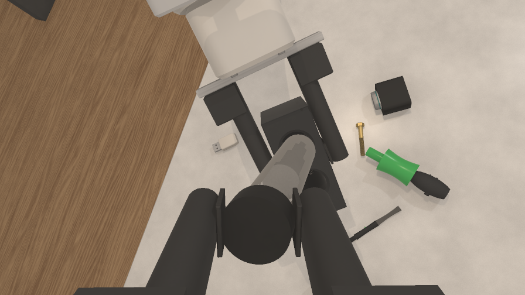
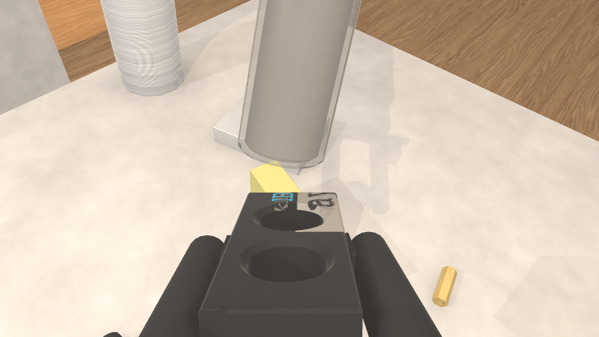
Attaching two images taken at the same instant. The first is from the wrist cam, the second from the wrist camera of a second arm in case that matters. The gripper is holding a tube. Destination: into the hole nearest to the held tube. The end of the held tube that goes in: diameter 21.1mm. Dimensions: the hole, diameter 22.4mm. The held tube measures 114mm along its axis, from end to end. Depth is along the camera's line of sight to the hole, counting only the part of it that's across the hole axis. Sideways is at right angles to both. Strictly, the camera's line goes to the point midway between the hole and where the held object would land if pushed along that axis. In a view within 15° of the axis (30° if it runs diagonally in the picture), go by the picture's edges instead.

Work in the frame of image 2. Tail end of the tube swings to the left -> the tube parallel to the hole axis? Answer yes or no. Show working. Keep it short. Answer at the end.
Leading end at [280, 152]
30 mm back along its center line: [305, 23]
If it were straight, that would be at [277, 20]
The difference has a component of 27.9 px to the right
At about 4.58 px/mm, that's 27.9 / 4.58 = 6.1 mm
Its tail end leans asin(6.1 / 30) = 12° that way, so its leading end points to the left
Final answer: Yes
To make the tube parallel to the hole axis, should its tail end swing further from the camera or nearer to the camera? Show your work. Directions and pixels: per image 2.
If it were straight, the tube would be seen about 77° from end-on
It's seen about 71° from end-on
Its tail end leans 77 - 71 = 6° nearer to the camera, so its leading end points further from the camera
Final answer: Further
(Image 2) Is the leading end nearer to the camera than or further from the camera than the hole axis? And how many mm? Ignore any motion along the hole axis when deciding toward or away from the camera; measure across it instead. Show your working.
Image 2: leading end at [280, 152], hole at [287, 257]
Image 1: leading end at [298, 150], hole at [296, 147]
Let g be the gap along the axis, d the offset away from image 2's camera, and s the offset to the right in image 2
s ≈ -1.1 mm
In image 2 it looks 24.6 mm out along the axis: 0.89 g + 0.45 d = 24.6
In image 1 it looks 2.1 mm out along the axis: 0.28 g + 0.96 d + 0.07 s = 2.1
Solving: g = 31.1 mm, d = -6.8 mm
Final answer: Nearer, 6.8 mm
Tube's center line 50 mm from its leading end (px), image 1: [285, 174]
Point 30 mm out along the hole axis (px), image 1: [301, 159]
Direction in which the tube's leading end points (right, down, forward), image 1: [0.23, -0.23, 0.95]
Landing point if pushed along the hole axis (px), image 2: [283, 269]
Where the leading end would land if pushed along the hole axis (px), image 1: [294, 138]
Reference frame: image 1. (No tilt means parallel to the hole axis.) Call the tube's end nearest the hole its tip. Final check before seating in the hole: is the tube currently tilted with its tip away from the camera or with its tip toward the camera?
It is tilted with its tip 6° away from the camera.
